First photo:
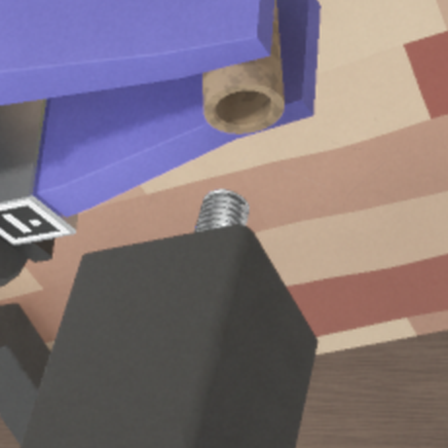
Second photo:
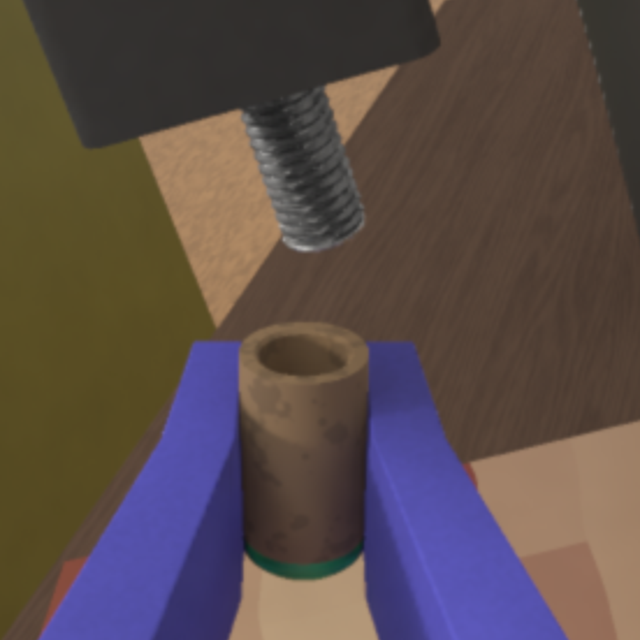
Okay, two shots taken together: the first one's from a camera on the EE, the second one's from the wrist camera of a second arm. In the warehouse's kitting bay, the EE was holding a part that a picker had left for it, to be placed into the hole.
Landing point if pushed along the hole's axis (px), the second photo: [324, 375]
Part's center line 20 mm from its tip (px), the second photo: [259, 33]
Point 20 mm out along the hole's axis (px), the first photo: [250, 216]
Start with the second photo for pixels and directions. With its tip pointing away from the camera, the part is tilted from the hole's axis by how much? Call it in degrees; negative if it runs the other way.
8
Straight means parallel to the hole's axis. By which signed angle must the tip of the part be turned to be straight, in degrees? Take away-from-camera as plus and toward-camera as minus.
-8°
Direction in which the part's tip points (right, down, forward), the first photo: [0.26, -0.82, 0.51]
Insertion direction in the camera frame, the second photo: [0.00, 0.91, 0.41]
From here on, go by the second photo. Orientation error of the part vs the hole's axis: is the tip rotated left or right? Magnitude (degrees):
Right, 16 degrees
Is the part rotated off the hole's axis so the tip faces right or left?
Right
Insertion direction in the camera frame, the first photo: [0.00, -0.93, 0.36]
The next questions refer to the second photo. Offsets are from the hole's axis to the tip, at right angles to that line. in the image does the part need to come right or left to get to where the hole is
left
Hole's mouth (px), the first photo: [244, 110]
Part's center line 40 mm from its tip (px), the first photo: [171, 409]
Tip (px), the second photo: [325, 229]
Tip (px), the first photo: [226, 205]
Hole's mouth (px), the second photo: [303, 351]
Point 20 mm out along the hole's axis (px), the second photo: [303, 163]
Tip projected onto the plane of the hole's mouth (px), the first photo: [222, 126]
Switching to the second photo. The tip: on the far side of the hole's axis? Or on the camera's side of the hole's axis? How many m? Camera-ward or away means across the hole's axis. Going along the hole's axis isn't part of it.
Camera's side, 0.0049 m
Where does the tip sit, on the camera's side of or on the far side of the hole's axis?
Camera's side
